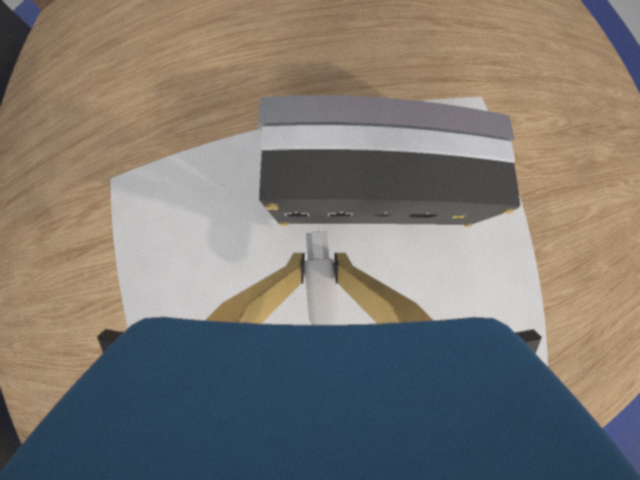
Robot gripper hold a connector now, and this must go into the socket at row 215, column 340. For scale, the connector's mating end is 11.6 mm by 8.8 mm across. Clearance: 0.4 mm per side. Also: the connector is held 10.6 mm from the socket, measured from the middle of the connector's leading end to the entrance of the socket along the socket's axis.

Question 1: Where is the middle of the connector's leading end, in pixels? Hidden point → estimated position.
(316, 233)
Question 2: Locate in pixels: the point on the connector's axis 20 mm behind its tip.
(319, 269)
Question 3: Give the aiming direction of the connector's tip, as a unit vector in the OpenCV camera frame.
[-0.09, -0.97, 0.24]
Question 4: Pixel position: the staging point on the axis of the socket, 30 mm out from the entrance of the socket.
(340, 269)
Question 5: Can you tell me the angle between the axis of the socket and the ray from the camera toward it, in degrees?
79
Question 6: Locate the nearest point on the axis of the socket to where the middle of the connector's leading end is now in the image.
(340, 233)
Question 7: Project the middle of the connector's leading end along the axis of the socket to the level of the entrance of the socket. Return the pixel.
(316, 214)
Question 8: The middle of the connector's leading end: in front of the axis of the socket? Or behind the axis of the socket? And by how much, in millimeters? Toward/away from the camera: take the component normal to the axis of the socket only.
Hard to tell from this view: somewhere between 6.0 mm in front and 6.0 mm behind. A closer look or another angle would help.
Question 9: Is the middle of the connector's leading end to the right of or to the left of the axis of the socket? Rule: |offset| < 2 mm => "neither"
left
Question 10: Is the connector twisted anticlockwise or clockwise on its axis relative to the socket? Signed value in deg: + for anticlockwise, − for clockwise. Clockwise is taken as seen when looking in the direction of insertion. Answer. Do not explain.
0
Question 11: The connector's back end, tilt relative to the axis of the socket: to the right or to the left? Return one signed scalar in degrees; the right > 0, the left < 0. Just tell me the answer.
5
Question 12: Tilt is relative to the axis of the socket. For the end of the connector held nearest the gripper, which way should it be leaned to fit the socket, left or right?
left
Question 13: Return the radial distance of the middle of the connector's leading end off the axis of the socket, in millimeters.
13.2
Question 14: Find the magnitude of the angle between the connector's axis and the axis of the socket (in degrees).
9
